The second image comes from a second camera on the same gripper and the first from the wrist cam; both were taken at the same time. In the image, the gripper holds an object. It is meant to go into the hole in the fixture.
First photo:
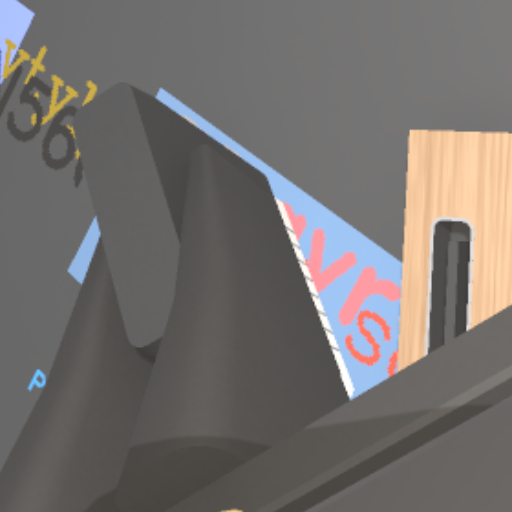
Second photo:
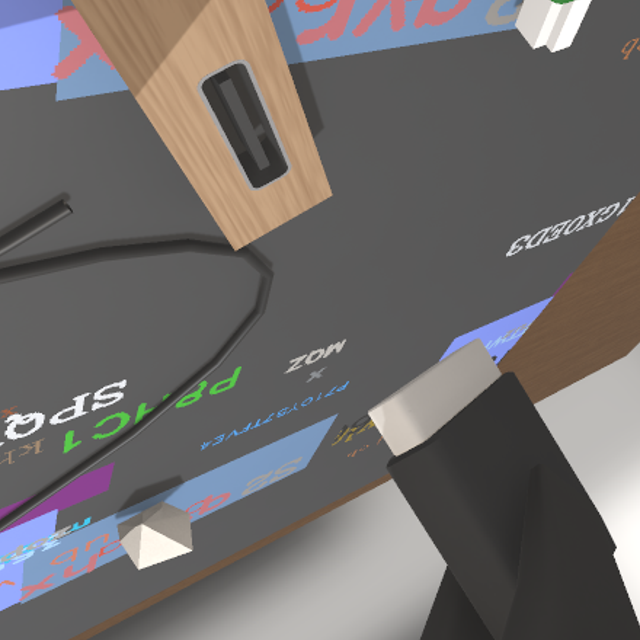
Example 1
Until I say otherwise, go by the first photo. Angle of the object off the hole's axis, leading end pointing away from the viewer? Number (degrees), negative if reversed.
4

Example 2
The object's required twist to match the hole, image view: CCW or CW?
CW

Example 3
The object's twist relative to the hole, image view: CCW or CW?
CCW

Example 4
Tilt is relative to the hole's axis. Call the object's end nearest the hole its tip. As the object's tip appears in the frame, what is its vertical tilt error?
Tip tilted down

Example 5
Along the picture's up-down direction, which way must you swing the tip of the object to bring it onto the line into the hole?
Upward

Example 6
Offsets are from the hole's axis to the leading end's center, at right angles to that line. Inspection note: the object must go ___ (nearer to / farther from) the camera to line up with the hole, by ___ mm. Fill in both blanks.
Nearer to, 1.6 mm

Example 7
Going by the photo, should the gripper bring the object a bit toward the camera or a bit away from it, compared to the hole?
A bit toward the camera, 1.6 mm.

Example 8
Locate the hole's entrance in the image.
(448, 316)

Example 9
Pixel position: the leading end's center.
(299, 300)

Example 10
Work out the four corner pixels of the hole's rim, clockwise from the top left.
(434, 219), (471, 222), (462, 417), (425, 410)

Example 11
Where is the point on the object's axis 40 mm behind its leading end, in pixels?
(150, 217)

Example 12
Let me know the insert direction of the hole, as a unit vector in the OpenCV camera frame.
[0.57, 0.14, 0.81]

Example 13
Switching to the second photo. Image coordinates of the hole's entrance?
(249, 131)

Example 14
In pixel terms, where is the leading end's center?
(428, 370)

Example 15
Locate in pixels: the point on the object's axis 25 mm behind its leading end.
(509, 502)

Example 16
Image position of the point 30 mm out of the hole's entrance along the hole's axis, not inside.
(347, 275)

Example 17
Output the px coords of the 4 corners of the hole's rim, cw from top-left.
(198, 82), (242, 59), (289, 171), (254, 190)

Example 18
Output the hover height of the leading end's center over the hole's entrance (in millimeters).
48.9 mm

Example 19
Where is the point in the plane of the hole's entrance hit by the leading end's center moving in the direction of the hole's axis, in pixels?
(268, 137)

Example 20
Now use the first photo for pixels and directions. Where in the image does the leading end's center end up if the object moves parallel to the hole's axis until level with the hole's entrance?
(436, 290)
